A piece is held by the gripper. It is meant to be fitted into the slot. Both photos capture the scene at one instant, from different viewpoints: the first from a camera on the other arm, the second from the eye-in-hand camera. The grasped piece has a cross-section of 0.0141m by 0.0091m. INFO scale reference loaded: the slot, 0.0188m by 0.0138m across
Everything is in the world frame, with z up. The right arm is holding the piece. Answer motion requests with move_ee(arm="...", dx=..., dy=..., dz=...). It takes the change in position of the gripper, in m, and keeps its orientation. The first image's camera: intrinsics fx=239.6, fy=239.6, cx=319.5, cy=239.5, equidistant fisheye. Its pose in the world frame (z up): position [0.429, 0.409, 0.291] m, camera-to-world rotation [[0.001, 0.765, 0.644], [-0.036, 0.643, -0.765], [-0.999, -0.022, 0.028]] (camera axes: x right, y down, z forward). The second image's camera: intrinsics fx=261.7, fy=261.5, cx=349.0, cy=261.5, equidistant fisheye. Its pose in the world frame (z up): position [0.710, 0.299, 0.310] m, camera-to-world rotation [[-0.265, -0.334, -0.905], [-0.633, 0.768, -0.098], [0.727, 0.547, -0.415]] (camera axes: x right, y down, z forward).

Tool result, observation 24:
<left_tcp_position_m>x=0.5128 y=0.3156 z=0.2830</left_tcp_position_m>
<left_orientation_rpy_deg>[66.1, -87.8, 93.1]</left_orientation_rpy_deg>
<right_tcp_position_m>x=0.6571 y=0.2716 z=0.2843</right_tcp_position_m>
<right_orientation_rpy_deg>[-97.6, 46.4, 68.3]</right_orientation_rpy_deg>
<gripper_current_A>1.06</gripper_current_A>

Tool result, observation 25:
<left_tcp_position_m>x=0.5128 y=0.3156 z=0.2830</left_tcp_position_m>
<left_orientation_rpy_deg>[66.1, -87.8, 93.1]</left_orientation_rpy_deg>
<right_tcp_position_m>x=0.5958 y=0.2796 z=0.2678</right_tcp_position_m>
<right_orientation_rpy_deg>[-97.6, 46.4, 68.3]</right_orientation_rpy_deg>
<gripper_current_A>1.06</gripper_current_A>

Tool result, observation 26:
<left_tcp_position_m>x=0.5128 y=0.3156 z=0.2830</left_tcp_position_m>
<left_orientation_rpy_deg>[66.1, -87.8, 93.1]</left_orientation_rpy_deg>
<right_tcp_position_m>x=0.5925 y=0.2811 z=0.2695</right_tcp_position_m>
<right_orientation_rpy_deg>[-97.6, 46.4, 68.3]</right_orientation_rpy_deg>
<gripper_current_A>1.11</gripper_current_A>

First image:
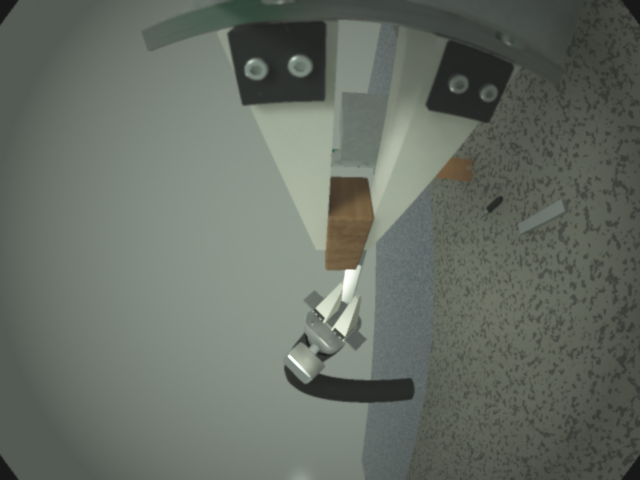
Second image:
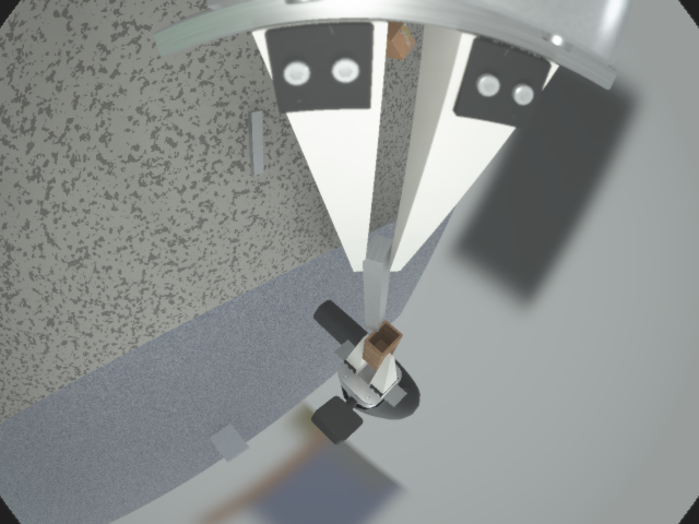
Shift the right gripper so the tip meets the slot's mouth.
move_ee(arm="right", dx=-0.0063, dy=0.0054, dz=0.0113)
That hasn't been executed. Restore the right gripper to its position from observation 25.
move_ee(arm="right", dx=0.0033, dy=-0.0015, dz=-0.0017)
